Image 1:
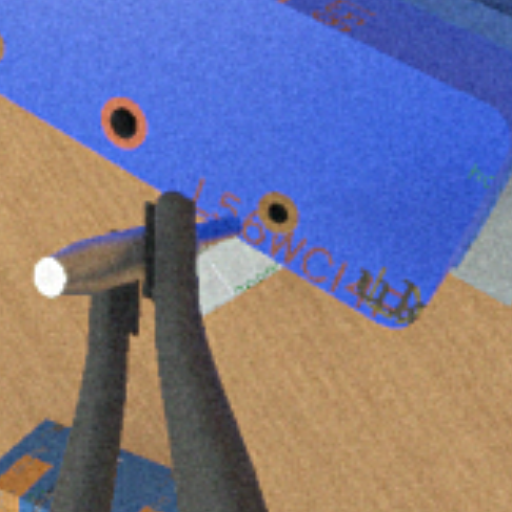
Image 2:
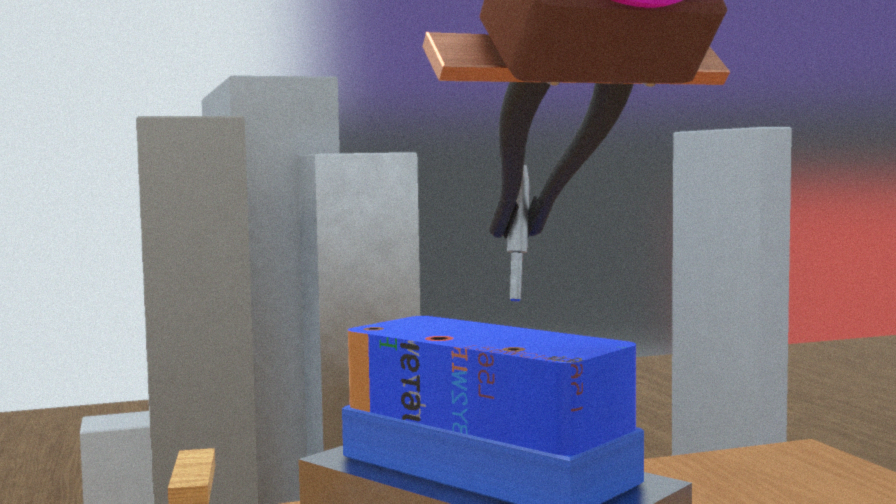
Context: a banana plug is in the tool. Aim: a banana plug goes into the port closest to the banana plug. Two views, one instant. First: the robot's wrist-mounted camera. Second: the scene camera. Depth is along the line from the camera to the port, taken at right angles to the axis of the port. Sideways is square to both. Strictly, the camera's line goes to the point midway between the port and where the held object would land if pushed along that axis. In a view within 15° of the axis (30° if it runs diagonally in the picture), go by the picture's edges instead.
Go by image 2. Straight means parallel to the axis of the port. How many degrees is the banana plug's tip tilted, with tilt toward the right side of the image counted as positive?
-3°
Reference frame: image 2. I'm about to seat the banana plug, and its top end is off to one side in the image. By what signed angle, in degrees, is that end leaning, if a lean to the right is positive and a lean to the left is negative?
3°
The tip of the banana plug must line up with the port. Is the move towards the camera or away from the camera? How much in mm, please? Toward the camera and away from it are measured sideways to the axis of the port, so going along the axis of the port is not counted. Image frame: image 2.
towards, 4 mm
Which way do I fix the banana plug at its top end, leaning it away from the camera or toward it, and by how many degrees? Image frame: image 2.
Toward the camera, 14°
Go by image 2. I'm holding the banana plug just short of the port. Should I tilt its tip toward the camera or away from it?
Away from the camera.
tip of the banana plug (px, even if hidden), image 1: (233, 225)
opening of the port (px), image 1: (277, 213)
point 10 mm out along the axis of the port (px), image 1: (254, 233)
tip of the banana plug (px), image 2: (515, 300)
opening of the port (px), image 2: (513, 349)
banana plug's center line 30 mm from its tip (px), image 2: (518, 219)
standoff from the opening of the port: 17 mm
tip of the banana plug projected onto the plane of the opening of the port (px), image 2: (515, 347)
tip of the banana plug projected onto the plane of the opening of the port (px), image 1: (275, 192)
